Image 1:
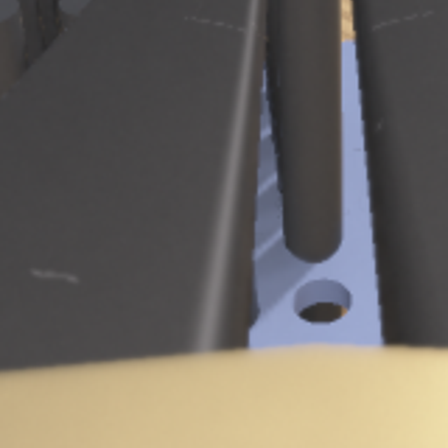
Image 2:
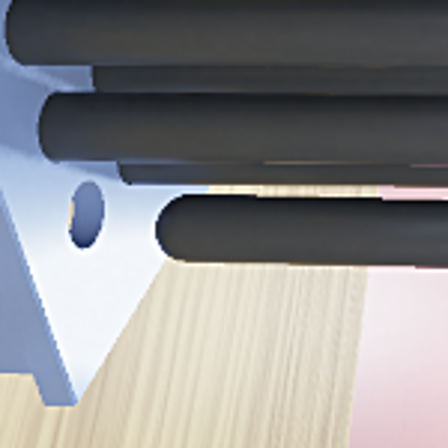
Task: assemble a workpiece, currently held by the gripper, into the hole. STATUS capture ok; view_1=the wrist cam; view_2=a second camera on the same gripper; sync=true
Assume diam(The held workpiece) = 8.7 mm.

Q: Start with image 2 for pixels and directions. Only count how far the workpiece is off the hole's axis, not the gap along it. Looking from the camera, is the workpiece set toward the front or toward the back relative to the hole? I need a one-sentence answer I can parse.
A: It is set toward the front.
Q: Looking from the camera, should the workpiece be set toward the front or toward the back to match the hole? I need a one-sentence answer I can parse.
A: It should be set toward the back.
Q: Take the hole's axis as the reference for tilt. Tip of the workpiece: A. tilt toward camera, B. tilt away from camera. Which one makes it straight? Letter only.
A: B
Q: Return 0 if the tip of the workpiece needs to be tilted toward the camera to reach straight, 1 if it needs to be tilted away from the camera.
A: 1
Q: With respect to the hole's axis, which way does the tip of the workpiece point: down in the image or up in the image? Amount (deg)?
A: up, 1°
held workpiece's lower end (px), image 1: (313, 256)
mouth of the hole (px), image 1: (321, 300)
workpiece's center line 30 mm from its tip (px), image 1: (310, 70)
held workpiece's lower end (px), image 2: (157, 227)
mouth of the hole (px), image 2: (86, 215)
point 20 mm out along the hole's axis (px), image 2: (236, 217)
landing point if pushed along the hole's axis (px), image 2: (72, 225)
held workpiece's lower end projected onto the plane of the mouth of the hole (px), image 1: (318, 318)
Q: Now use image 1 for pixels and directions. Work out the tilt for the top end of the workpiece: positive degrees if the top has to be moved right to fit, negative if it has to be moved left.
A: -3°
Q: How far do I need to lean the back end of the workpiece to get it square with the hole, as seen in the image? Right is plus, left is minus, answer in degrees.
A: -3°
